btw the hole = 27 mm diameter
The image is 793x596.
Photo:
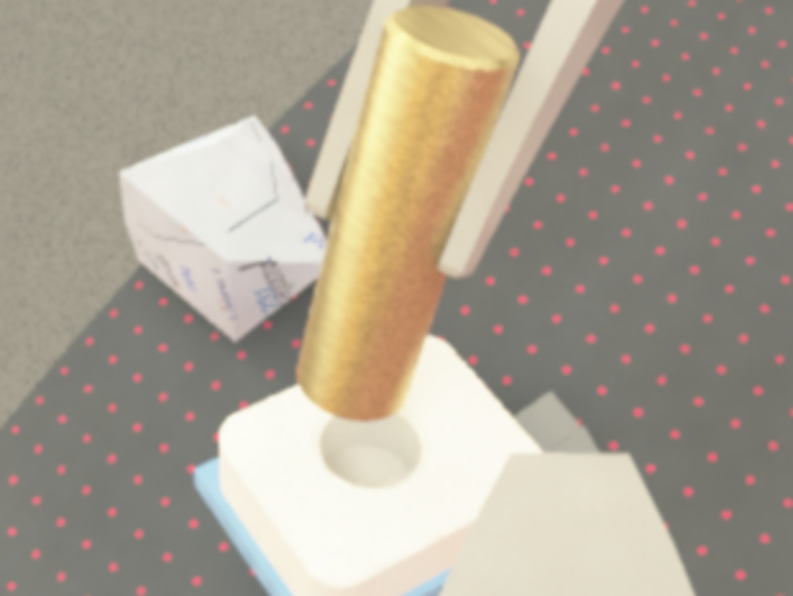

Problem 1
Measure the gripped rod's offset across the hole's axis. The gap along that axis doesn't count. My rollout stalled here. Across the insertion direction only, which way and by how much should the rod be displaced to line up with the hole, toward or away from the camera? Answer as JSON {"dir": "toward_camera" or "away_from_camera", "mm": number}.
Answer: {"dir": "away_from_camera", "mm": 6}
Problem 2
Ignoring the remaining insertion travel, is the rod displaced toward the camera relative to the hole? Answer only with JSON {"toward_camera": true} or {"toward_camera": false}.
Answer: {"toward_camera": true}
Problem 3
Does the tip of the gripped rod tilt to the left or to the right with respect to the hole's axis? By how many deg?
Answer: Left, 5.5 deg
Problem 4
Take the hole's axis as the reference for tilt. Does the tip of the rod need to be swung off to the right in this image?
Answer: Yes.
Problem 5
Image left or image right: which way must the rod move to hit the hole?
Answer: Image right
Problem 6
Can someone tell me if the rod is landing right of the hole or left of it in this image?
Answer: It's landing left of it.
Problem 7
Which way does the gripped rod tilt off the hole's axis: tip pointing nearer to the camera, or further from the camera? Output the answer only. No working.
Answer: Nearer
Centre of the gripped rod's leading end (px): (351, 386)
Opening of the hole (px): (371, 441)
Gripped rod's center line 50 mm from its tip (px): (401, 206)
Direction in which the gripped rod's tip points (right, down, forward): [-0.33, 0.70, 0.64]
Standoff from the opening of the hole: 28 mm
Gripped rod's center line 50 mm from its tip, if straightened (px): (374, 228)
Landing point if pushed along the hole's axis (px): (342, 457)
